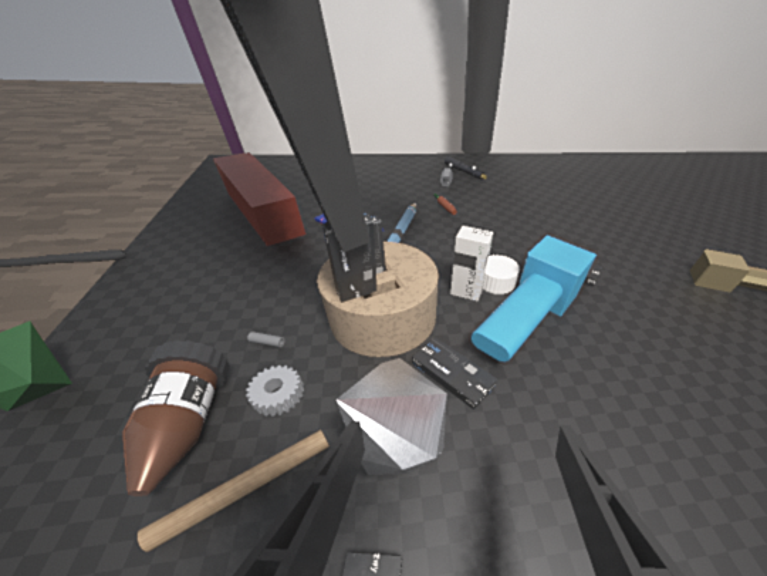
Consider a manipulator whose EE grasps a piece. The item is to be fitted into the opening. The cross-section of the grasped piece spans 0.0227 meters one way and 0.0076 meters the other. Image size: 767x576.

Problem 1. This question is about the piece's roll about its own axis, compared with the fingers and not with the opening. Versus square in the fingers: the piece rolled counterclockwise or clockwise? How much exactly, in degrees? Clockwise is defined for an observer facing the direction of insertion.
2.3° counterclockwise
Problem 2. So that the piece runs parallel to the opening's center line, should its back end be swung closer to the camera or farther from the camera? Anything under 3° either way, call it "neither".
Farther
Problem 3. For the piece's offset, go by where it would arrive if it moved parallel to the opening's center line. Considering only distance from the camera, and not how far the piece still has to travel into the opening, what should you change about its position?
Move it farther from the camera
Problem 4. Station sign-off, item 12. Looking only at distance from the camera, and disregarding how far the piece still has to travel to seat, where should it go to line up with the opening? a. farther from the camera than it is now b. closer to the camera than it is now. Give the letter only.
a
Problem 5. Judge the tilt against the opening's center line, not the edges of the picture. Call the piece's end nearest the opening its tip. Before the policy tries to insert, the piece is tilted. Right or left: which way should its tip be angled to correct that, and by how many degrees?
Right, 2.4 degrees
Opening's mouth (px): [379, 286]
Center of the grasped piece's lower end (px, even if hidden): [357, 293]
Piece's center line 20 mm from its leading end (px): [354, 269]
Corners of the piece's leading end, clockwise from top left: [338, 295], [371, 284], [376, 291], [342, 302]
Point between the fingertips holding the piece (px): [351, 239]
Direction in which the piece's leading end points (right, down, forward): [-0.12, 0.54, 0.84]
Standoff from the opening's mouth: 0.8 mm
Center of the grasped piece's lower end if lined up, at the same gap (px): [379, 285]
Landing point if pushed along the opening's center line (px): [357, 294]
